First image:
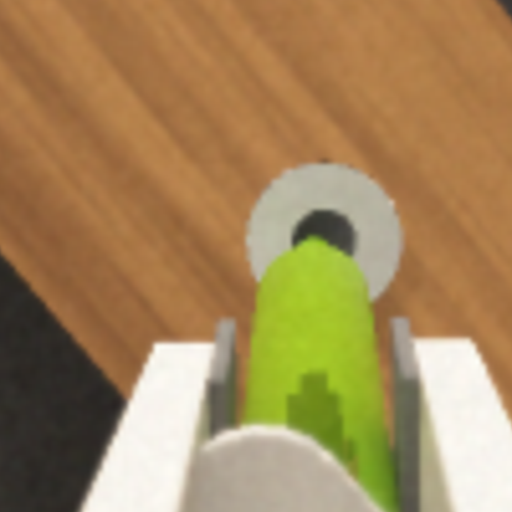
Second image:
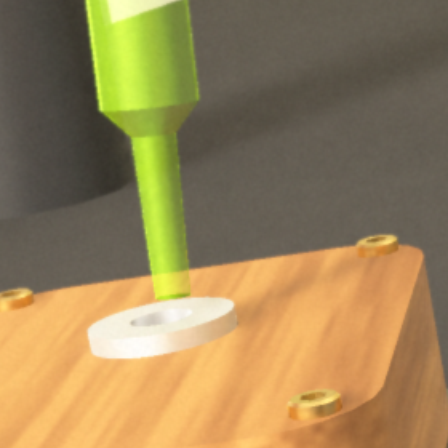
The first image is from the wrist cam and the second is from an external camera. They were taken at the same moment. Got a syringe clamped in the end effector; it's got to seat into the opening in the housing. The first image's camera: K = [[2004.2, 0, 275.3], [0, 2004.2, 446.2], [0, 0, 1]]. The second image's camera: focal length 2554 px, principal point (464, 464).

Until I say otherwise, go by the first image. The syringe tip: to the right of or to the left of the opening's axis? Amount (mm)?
1.1 mm left
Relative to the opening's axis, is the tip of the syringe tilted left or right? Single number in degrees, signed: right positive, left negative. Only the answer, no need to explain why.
0
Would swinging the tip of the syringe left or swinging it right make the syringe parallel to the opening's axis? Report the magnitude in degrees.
0°
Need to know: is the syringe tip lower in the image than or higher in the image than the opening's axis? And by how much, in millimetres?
1.2 mm lower
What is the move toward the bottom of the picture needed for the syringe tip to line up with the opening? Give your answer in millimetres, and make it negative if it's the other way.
-1.2
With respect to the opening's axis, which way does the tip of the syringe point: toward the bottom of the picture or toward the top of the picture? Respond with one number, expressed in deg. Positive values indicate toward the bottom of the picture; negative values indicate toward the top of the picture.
-6
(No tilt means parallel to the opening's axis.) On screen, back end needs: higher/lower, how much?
Higher, 6°
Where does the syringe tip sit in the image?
(312, 256)
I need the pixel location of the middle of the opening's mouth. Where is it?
(324, 241)
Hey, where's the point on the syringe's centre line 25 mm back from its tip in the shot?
(313, 314)
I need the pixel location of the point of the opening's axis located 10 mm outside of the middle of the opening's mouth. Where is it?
(324, 251)
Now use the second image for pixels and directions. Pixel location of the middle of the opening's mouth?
(160, 317)
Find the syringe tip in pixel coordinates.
(173, 296)
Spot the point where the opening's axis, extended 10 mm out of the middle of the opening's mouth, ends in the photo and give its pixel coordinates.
(141, 222)
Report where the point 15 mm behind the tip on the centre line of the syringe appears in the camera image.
(155, 149)
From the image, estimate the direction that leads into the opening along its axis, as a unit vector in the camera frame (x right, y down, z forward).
[0.16, 0.94, 0.29]
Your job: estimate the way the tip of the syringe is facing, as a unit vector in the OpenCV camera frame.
[0.10, 0.97, 0.22]
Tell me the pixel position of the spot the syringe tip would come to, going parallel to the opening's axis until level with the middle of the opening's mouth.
(176, 314)
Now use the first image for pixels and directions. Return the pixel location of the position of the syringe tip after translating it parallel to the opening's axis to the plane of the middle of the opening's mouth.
(312, 254)
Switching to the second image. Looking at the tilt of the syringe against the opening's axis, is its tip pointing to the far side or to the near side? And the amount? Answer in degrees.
4° to the near side
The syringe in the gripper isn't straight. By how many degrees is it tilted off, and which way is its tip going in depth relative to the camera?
4°, tip toward the camera
